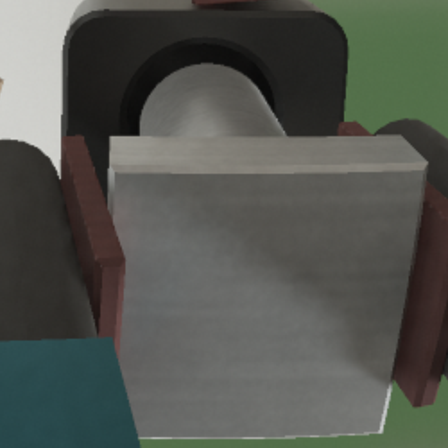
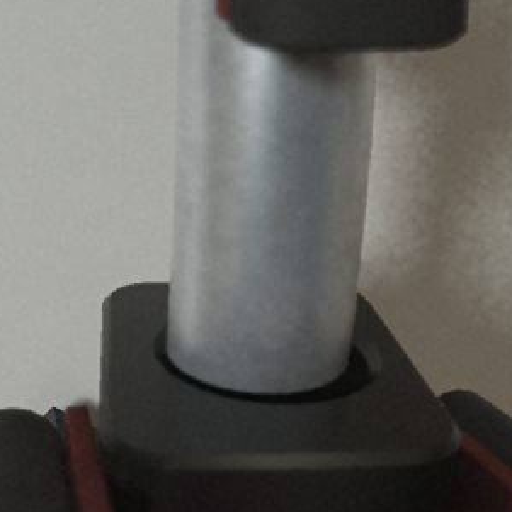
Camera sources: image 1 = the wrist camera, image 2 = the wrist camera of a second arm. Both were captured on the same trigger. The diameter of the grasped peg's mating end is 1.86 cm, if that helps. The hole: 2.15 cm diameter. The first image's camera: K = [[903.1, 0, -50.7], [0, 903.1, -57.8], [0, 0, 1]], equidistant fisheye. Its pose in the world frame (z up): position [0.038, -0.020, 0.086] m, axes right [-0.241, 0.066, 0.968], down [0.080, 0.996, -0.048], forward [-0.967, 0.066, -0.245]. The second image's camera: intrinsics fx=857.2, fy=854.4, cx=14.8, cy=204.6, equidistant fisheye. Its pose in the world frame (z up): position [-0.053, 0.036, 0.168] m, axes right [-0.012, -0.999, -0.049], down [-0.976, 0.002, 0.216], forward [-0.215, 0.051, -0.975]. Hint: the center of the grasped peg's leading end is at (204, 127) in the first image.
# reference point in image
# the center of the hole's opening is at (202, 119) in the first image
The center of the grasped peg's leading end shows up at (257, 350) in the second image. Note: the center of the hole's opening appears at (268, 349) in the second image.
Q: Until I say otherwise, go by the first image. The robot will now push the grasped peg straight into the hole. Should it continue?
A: Not yet. Move the grasped peg 1.3 mm to the near side. Then guide it straight in.
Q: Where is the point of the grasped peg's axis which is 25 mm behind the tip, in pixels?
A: (223, 188)
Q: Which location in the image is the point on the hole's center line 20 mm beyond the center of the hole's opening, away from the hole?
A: (215, 164)
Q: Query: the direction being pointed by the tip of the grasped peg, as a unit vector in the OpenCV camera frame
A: [0.19, -0.08, 0.98]
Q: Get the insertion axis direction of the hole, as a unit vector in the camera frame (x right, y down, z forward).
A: [0.19, -0.08, 0.98]
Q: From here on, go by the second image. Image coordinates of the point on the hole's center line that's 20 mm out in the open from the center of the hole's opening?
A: (283, 157)
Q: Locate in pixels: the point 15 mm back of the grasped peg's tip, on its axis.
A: (269, 207)
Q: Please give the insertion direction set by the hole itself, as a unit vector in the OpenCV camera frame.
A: [0.02, 0.96, 0.27]
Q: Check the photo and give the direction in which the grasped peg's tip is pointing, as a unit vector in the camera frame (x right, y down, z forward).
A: [0.02, 0.96, 0.27]
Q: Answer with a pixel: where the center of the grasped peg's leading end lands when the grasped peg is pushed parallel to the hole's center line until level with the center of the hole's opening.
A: (257, 351)
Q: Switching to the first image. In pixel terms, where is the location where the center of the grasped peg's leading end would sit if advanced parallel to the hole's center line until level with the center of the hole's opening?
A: (204, 127)
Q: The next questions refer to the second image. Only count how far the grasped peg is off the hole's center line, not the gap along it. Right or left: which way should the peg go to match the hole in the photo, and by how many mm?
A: Right, 1.1 mm
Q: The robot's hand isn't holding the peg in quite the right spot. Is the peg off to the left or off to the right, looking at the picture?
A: It's off to the left.
